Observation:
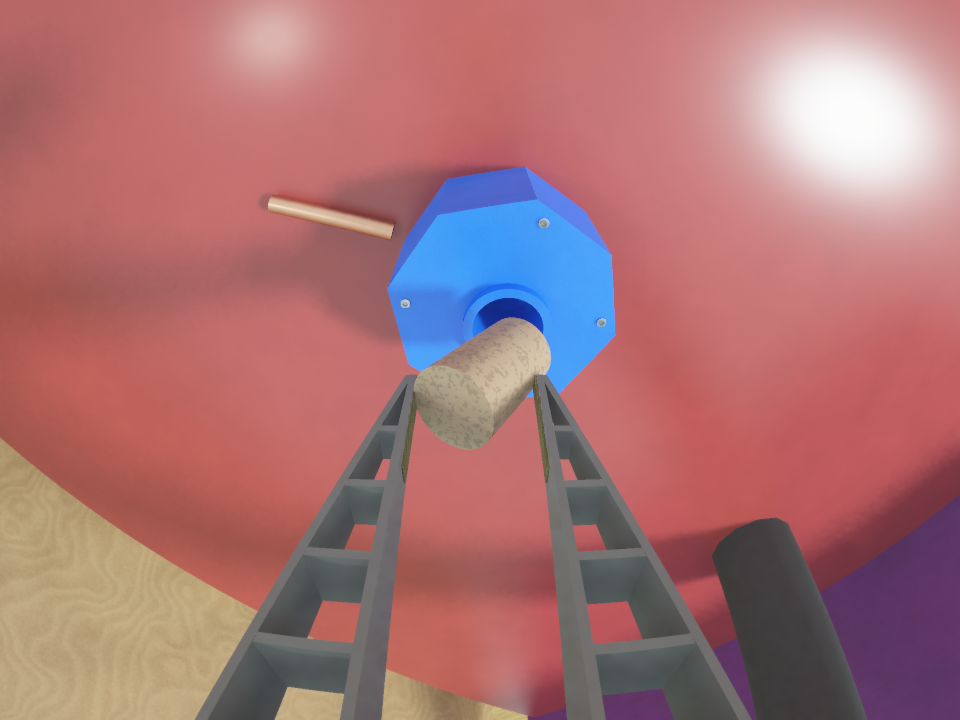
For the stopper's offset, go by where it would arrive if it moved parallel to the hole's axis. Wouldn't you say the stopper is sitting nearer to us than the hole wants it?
Yes
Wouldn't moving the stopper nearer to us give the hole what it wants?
No
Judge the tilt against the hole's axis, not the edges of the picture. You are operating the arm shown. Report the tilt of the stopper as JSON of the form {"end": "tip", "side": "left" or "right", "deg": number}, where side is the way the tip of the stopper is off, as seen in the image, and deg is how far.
{"end": "tip", "side": "right", "deg": 31}
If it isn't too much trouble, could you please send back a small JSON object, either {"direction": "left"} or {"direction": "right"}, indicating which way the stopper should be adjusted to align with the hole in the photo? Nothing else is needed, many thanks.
{"direction": "left"}
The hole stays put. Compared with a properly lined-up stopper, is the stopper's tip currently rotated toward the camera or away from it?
The tip is rotated 8° away from the camera.
